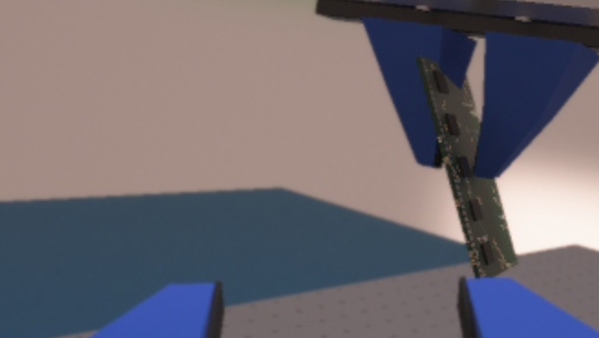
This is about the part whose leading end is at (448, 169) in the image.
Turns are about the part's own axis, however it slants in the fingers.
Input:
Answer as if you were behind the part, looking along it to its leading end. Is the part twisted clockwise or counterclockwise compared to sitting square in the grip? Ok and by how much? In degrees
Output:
26 degrees clockwise

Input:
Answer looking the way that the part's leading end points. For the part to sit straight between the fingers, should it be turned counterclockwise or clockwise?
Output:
counterclockwise
